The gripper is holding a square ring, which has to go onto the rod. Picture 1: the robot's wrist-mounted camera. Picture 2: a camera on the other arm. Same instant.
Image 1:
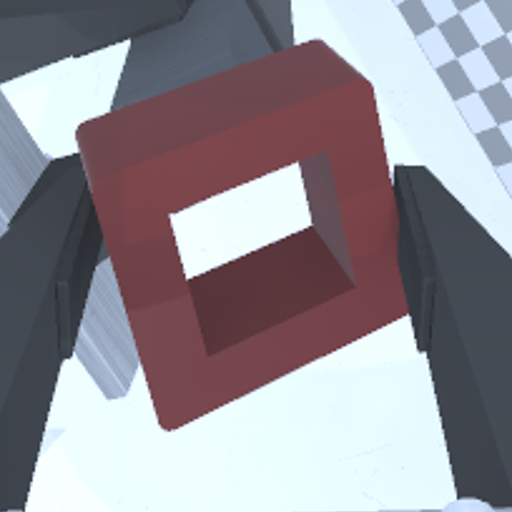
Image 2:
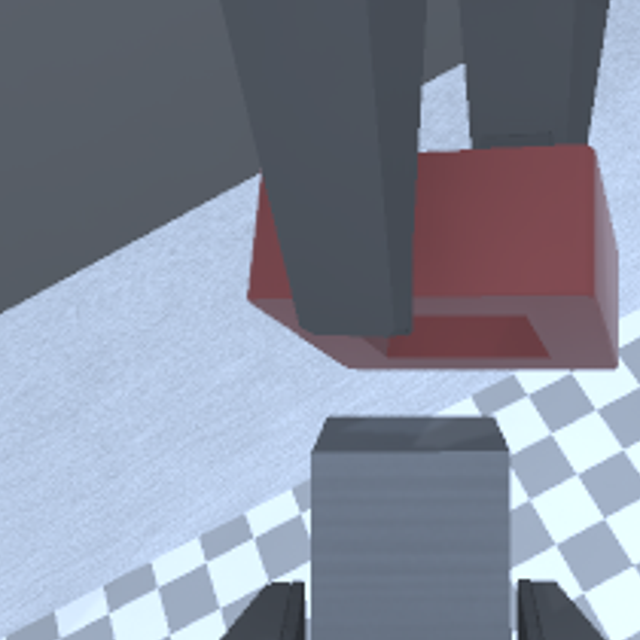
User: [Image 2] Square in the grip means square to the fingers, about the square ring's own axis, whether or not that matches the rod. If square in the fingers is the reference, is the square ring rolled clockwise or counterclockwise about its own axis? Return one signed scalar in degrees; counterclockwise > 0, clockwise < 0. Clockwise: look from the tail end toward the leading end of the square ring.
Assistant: 14
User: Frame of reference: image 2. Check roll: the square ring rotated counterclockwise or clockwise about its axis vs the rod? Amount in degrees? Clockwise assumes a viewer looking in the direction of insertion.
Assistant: 15 degrees clockwise
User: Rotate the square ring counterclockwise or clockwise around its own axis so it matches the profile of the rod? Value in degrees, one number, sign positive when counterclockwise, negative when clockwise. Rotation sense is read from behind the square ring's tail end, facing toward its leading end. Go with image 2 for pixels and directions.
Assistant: 15
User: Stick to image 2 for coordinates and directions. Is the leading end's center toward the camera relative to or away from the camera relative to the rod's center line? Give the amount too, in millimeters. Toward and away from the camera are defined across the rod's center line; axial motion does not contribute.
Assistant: 3.6 mm away
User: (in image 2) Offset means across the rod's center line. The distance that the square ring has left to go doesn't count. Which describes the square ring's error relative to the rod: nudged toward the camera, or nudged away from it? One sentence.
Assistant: It's nudged away from the camera.
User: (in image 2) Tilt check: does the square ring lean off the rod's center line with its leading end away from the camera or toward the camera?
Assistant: toward
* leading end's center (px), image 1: (231, 191)
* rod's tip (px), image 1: (200, 137)
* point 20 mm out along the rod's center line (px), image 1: (191, 217)
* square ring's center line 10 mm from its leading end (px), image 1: (252, 227)
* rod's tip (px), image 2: (410, 432)
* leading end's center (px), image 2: (449, 338)
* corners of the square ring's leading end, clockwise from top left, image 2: (240, 298), (594, 294), (620, 371), (347, 369)
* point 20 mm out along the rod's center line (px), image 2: (410, 262)
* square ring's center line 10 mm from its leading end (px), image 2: (453, 259)
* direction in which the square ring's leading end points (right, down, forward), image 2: [-0.05, 0.94, -0.34]
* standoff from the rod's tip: 10.6 mm
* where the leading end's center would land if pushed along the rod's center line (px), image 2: (449, 426)
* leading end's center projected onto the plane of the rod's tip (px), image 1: (233, 151)
